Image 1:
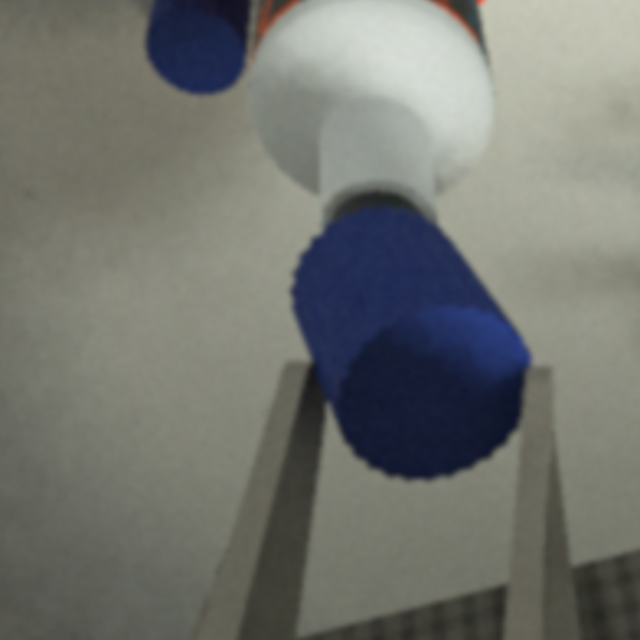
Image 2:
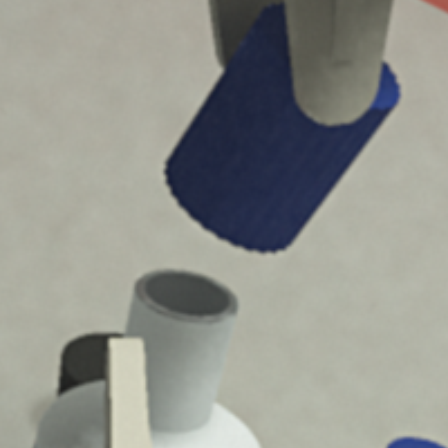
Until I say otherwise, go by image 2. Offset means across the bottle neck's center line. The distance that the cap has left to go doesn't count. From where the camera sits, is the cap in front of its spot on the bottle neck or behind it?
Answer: behind
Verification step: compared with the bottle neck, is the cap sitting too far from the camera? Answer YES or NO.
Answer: YES
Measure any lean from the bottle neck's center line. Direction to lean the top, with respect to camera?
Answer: Away from the camera.
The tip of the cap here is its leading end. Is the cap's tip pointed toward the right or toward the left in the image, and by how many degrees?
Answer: Toward the left, 19°
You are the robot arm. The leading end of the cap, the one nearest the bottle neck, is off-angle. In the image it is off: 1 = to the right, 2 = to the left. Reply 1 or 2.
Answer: 2
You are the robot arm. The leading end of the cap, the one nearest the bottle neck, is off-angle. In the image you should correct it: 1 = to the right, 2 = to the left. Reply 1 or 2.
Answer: 1
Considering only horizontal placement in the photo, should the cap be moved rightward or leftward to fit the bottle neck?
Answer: It should be moved leftward.
